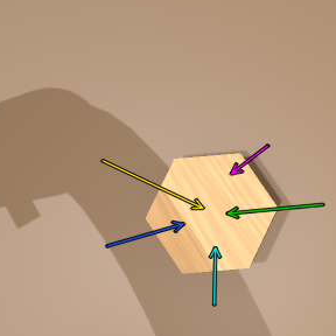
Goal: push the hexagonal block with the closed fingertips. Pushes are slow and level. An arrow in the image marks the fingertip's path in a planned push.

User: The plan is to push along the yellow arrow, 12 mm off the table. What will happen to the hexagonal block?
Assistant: It slides along with almost no turn.
